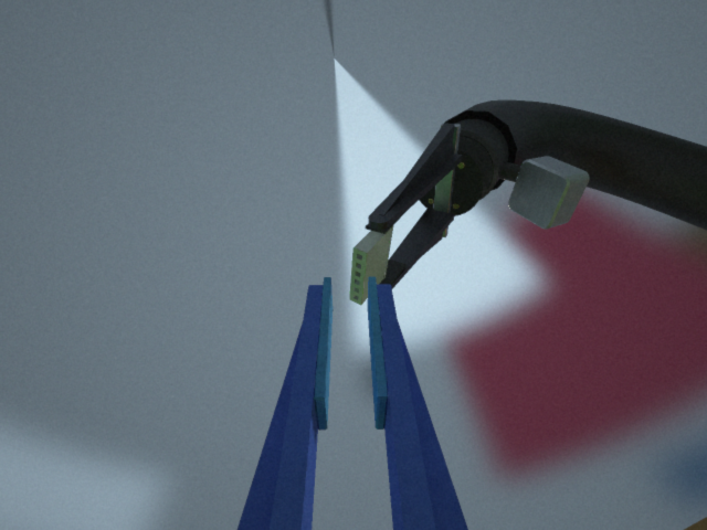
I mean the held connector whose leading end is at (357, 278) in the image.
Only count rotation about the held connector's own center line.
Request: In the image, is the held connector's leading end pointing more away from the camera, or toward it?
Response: Toward

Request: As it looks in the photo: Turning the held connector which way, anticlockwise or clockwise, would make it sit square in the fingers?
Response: Anticlockwise

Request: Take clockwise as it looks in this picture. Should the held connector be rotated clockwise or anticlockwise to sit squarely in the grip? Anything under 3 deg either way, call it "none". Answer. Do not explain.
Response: Anticlockwise

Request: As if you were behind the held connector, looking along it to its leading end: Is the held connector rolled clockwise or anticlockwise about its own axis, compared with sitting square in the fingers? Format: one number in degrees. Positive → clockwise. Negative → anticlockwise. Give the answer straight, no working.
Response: -8
